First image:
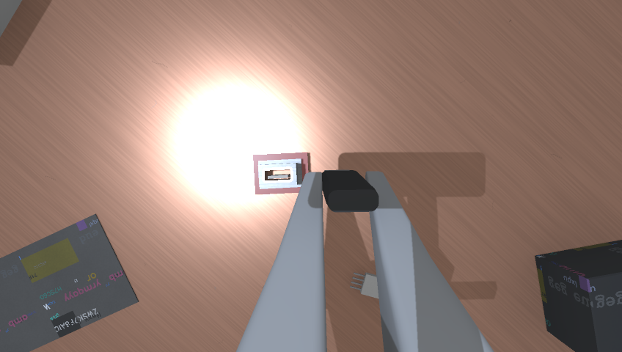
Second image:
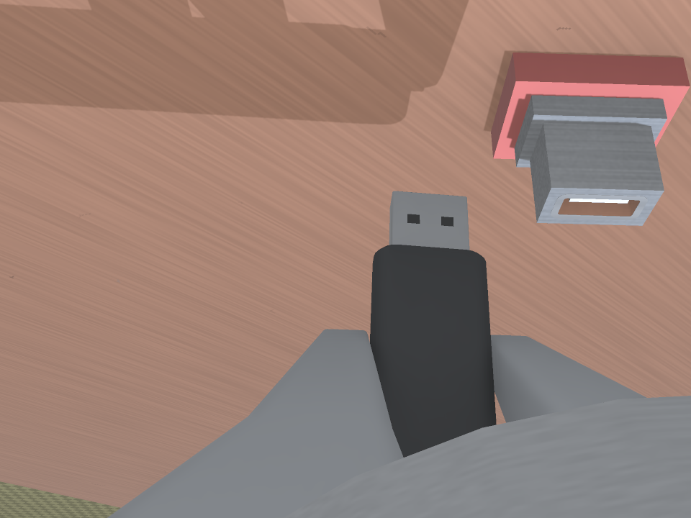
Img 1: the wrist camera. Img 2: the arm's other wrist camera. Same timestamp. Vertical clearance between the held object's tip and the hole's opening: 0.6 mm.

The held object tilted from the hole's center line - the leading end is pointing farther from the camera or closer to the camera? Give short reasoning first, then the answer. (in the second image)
Leading end at (428, 201)
30 mm back along its center line: (430, 363)
If it were straight, that would be at (434, 374)
The difference has a component of 10.3 px closer to the camera
At about 2.8 px/mm, that's 10.3 / 2.8 = 3.7 mm
Its back end leans asin(3.7 / 30) = 7° that way, so its leading end points farther from the camera
Answer: farther
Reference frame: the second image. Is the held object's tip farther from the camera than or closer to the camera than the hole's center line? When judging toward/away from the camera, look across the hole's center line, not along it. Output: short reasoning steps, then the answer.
Leading end at (428, 201), hole at (598, 207)
Gap along the axis ≈ 0.6 mm
Pushed straight in, it lands at (427, 198)
Its miss has a component of 26.8 px closer to the camera
Scale that way ≈ 3.35 px/mm
Offset = 26.8 / 3.35 = 8.0 mm
Answer: closer
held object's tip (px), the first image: (337, 174)
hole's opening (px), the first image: (277, 175)
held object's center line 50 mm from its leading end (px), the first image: (352, 199)
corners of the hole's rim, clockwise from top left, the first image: (264, 170), (290, 169), (290, 179), (264, 180)
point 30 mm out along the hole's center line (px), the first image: (268, 178)
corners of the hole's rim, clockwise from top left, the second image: (564, 197), (640, 200), (631, 216), (557, 214)
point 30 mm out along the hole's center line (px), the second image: (625, 378)
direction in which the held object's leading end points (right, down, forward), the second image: [0.05, -0.81, 0.59]
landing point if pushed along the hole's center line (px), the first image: (336, 174)
